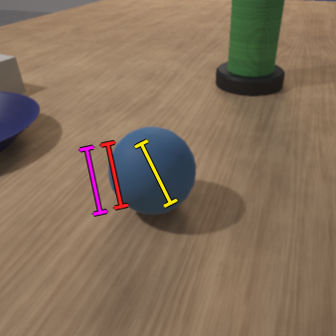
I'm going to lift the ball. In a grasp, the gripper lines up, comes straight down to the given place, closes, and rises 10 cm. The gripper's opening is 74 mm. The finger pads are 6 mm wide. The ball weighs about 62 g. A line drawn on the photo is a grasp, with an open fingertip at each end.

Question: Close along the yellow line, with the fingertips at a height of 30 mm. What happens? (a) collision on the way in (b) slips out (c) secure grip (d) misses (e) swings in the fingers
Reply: c
